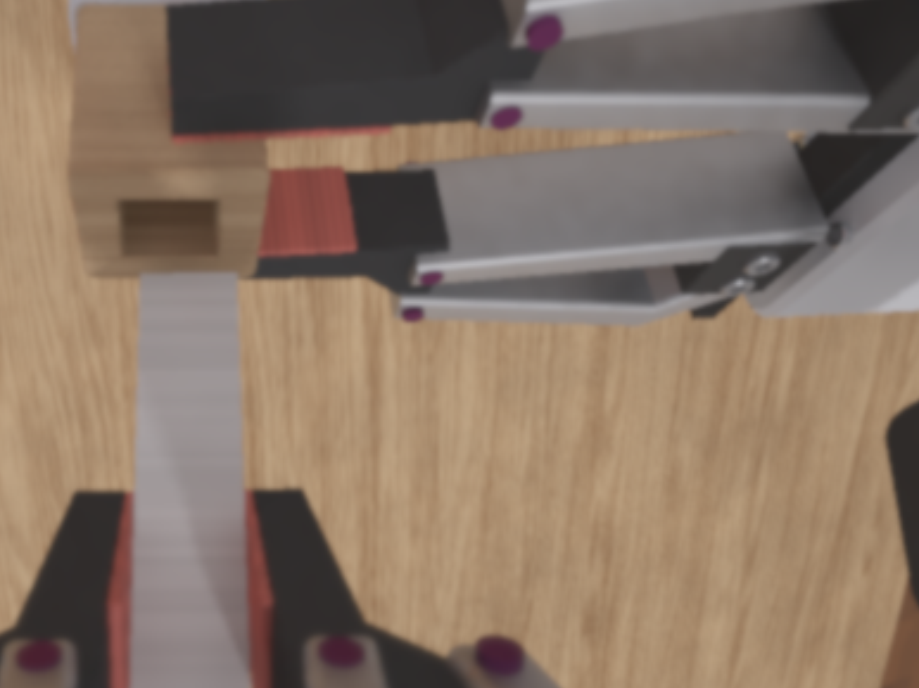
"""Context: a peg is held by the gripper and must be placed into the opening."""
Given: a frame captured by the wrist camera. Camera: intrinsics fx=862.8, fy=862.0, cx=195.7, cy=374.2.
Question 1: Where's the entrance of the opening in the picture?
(169, 230)
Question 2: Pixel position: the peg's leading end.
(188, 297)
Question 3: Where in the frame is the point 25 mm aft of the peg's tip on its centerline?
(189, 436)
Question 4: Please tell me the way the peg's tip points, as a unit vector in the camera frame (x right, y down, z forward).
[-0.01, -0.91, 0.42]
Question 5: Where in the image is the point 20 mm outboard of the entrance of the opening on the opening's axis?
(169, 340)
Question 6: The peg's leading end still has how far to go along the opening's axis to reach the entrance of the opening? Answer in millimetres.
6.8 mm
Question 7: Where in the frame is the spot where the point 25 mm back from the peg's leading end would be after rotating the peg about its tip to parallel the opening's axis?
(190, 436)
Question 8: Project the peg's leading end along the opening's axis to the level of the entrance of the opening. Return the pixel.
(188, 263)
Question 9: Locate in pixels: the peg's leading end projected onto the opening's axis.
(169, 266)
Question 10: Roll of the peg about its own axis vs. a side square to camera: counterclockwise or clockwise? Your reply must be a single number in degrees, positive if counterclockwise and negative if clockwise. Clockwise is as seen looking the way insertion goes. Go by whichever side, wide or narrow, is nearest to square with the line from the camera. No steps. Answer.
0
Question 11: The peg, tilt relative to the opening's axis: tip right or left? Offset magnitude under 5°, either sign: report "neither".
neither
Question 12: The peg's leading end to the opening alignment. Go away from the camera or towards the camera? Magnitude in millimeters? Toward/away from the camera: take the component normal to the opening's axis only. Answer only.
9.9 mm towards
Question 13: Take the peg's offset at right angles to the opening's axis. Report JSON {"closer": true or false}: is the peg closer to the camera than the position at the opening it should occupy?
{"closer": false}
